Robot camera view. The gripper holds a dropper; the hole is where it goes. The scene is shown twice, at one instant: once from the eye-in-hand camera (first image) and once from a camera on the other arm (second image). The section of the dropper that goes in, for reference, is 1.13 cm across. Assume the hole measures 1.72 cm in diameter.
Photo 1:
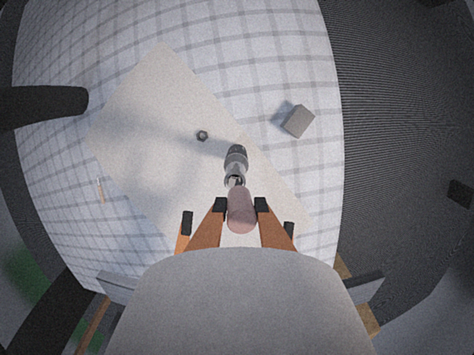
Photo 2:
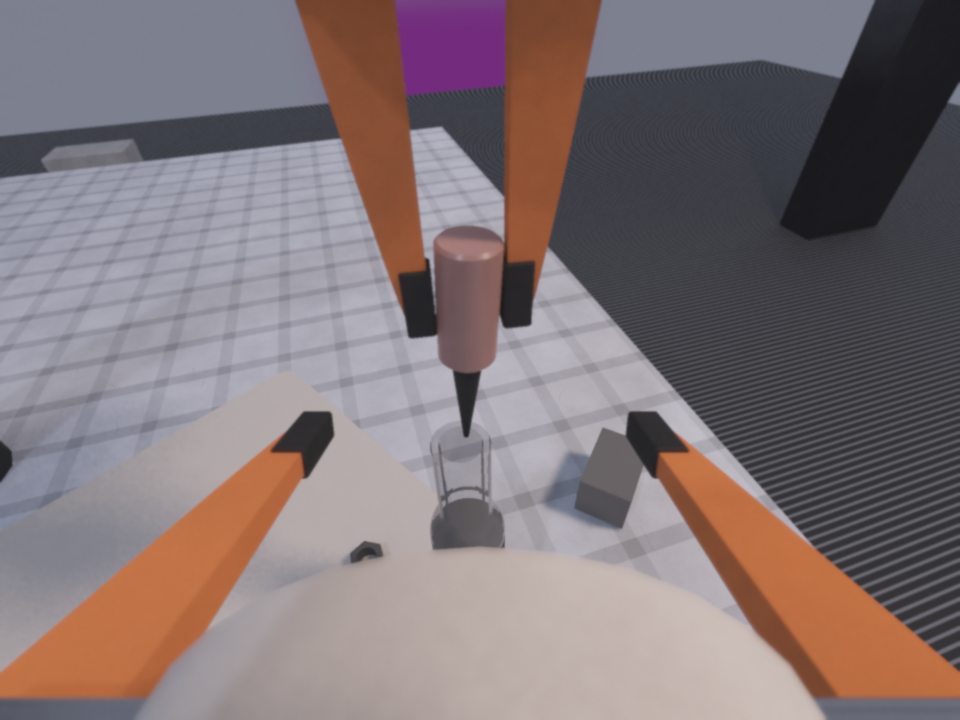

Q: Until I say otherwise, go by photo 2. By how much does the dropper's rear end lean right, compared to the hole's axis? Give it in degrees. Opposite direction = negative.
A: 3
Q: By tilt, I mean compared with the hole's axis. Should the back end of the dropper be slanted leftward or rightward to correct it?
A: It should be slanted leftward.
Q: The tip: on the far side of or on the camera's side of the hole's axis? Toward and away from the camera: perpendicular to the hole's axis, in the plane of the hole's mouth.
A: Far side
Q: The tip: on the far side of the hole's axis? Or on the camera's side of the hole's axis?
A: Far side
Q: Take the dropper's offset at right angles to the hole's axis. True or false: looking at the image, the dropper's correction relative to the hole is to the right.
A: False
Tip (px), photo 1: [237, 178]
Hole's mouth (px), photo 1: [234, 181]
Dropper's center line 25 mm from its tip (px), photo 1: [238, 188]
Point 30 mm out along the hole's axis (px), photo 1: [233, 193]
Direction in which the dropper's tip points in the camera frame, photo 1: [-0.05, -0.33, 0.94]
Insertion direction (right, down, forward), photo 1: [0.00, -0.32, 0.95]
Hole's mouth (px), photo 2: [460, 443]
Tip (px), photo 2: [466, 435]
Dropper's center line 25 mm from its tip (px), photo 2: [466, 389]
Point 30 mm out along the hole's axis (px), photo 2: [455, 387]
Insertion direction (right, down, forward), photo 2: [0.02, 0.75, 0.67]
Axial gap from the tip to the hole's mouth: 0.2 mm
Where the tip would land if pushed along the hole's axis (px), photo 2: [466, 435]
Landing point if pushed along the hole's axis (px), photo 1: [237, 178]
